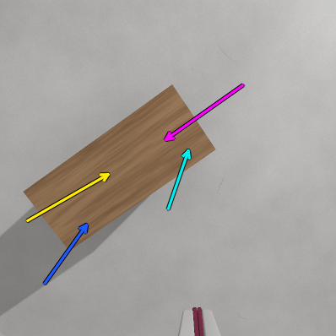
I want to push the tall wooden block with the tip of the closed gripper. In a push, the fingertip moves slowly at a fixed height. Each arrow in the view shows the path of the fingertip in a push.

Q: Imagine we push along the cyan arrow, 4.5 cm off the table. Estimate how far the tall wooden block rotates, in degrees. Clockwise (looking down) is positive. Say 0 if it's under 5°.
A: -12
